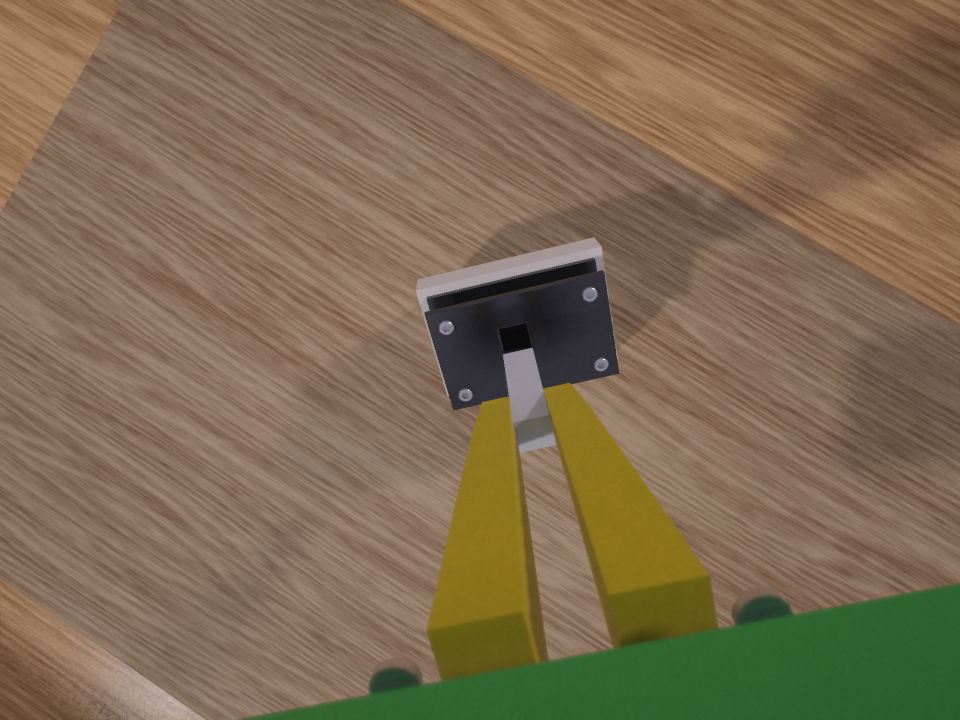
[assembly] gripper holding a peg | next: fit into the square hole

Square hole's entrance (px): (515, 339)
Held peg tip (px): (520, 364)
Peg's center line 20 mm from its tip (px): (527, 399)
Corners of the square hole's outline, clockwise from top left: (498, 329), (526, 323), (531, 348), (504, 354)
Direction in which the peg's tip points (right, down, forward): [-0.03, -0.45, 0.90]
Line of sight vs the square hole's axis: 25°
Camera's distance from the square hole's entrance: 18.8 cm
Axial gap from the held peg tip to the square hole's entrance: 17.4 mm
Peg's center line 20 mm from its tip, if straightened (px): (528, 399)
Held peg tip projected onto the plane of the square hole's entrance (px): (515, 339)

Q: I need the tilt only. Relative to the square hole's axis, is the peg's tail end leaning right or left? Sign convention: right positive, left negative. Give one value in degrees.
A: 0

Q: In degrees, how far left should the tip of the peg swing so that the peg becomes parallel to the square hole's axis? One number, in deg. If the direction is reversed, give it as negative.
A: 0

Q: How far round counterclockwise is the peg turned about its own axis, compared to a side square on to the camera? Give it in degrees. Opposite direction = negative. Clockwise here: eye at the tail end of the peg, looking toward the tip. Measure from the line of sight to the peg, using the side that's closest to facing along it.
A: 2

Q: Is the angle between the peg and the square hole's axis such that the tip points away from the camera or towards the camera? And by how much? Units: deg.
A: 0°

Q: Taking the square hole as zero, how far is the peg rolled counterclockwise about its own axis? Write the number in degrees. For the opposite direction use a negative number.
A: 0
